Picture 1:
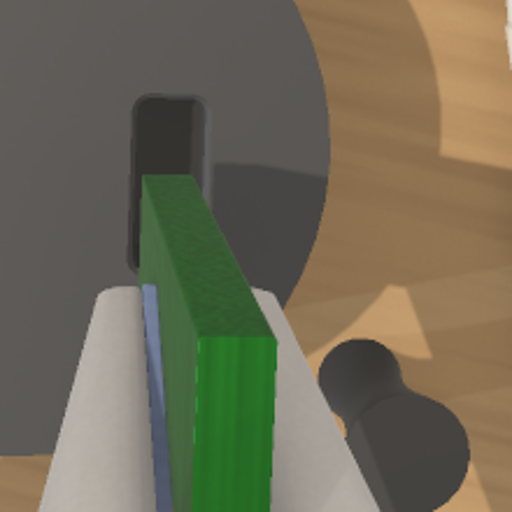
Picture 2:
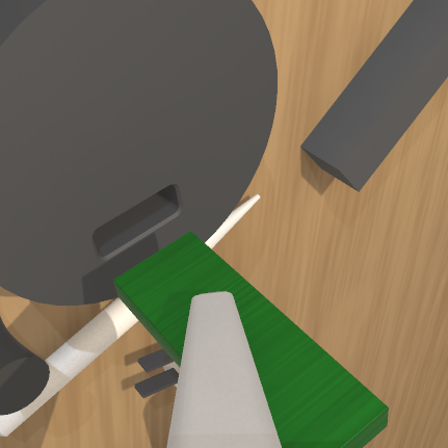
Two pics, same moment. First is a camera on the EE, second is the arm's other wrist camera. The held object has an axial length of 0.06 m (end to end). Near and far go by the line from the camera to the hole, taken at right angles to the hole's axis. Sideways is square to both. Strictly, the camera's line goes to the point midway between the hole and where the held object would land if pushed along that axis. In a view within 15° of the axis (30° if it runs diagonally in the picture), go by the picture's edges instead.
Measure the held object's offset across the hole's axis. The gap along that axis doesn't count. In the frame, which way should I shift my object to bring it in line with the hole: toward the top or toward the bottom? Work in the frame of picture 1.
top
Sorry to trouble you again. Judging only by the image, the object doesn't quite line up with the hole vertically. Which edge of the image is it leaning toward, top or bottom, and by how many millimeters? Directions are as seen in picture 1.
Bottom, 5.6 mm
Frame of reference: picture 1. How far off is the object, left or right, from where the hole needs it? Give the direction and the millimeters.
2.0 mm left
